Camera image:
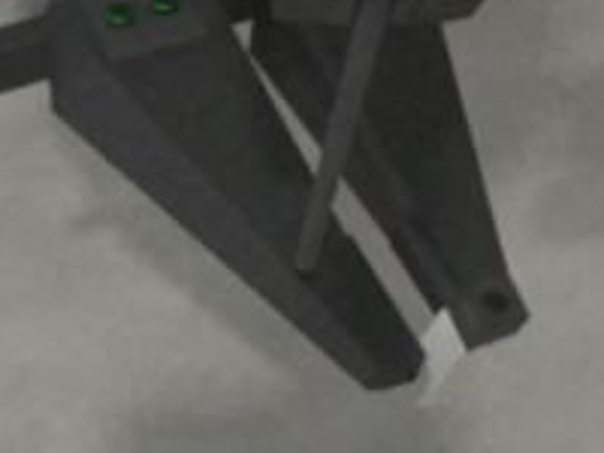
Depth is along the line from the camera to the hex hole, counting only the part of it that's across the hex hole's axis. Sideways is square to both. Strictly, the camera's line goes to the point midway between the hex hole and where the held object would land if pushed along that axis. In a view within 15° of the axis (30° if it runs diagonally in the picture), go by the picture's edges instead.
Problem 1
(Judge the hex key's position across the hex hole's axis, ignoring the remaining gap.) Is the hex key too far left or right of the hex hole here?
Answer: left
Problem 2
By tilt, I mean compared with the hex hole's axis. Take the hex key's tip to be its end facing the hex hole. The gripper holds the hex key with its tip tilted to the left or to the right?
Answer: The tip is tilted to the right.
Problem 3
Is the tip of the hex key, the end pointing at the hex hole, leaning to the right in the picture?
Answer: Yes
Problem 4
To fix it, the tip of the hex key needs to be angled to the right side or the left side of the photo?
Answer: It needs to be angled to the left side.
